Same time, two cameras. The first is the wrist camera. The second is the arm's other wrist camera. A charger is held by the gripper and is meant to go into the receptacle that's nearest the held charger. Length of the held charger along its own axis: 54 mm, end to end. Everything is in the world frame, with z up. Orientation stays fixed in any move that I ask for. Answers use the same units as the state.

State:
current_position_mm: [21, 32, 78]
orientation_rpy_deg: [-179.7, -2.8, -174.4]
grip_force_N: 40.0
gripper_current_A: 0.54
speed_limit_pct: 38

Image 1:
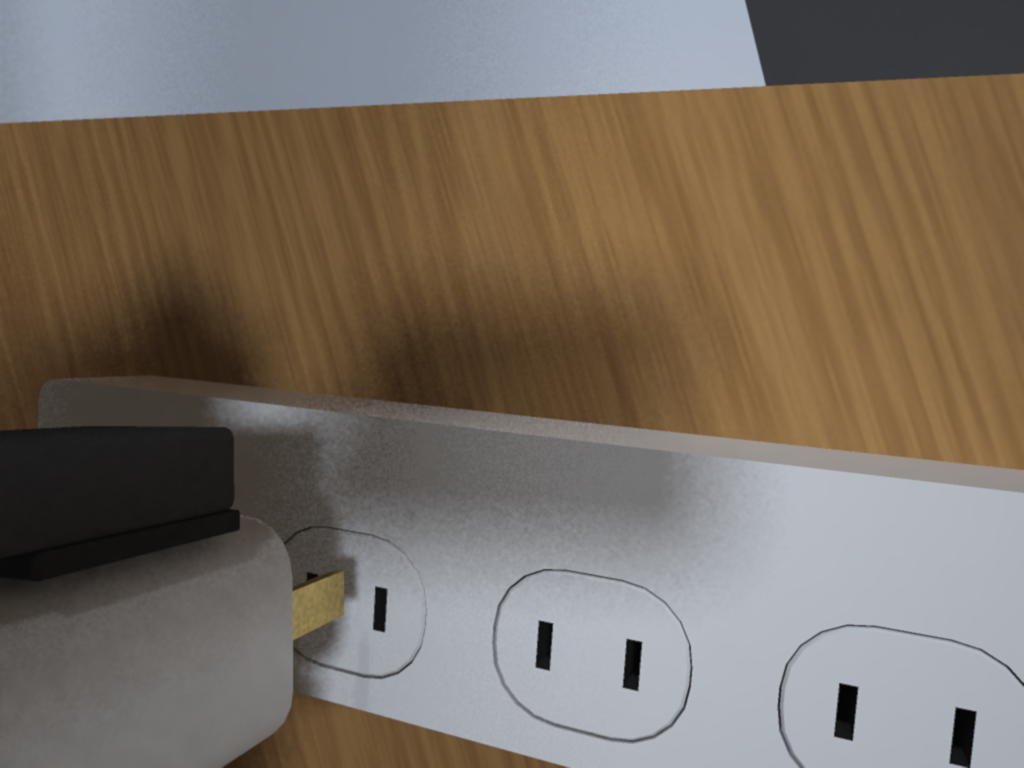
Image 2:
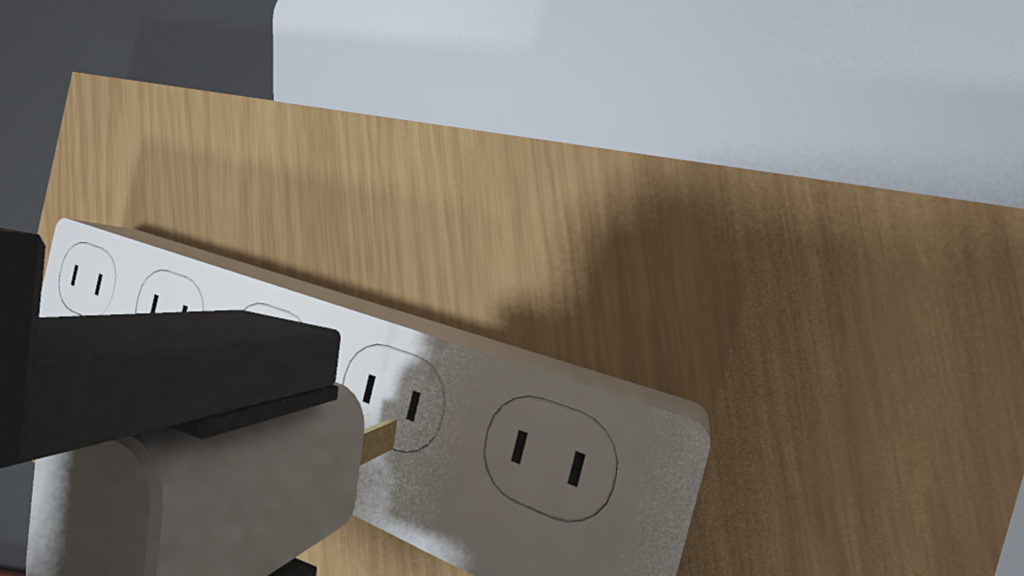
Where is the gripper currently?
[21, 32, 78]
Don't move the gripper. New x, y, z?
[21, 32, 78]
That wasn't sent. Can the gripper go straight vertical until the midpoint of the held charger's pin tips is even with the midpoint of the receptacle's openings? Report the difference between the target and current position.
[0, 0, -9]
